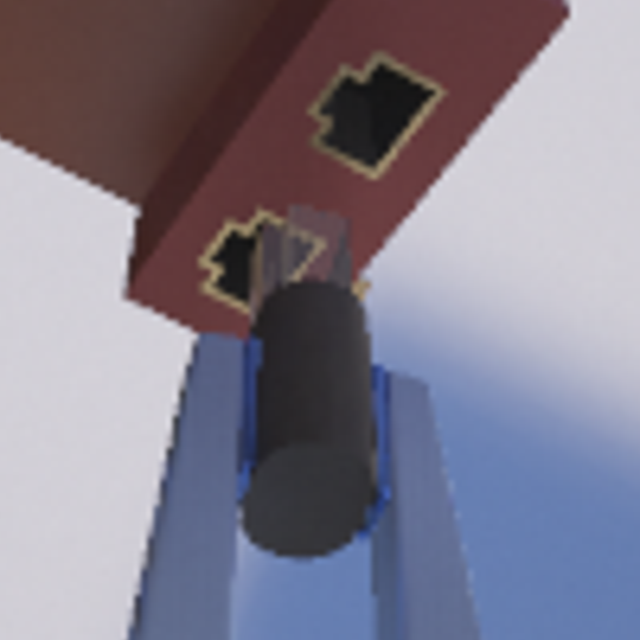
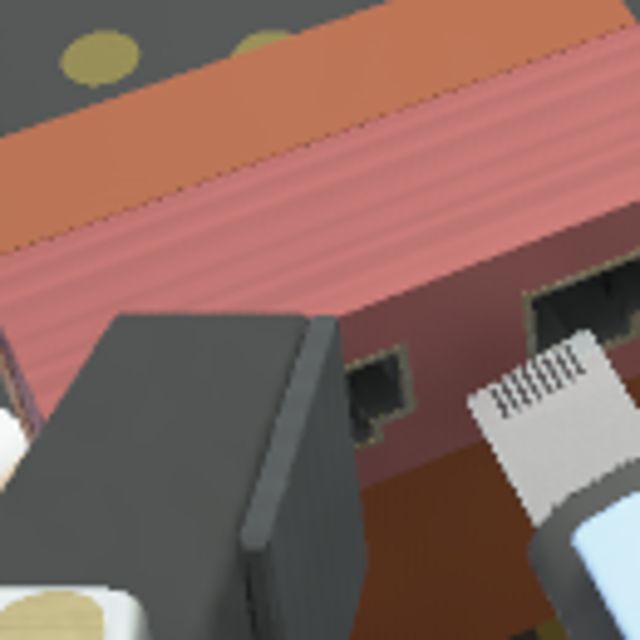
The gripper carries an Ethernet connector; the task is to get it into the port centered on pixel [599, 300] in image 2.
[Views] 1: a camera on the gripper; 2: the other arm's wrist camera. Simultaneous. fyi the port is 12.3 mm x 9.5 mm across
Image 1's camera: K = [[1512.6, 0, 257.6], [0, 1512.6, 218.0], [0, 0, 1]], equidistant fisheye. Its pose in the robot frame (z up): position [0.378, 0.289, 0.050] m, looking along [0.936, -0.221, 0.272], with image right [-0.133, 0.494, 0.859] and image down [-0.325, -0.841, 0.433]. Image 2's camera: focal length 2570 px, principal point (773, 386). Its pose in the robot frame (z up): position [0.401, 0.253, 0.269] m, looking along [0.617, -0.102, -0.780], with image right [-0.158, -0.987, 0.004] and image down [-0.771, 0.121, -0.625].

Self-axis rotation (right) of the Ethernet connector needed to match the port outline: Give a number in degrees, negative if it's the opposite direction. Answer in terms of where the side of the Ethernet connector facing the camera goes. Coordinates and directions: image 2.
16
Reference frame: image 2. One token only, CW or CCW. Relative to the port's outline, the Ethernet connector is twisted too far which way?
CCW
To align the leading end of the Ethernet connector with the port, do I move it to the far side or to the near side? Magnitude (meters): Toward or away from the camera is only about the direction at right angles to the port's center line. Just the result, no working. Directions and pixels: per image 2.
0.0032 m to the far side
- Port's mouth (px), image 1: (262, 266)
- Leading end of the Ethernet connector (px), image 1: (305, 250)
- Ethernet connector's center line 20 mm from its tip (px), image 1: (306, 366)
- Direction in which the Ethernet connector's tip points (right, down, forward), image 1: [0.02, -0.57, 0.82]
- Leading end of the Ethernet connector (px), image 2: (538, 382)
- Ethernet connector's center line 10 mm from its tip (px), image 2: (588, 468)
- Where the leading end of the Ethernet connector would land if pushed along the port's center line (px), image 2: (507, 332)
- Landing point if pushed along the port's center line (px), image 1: (306, 218)
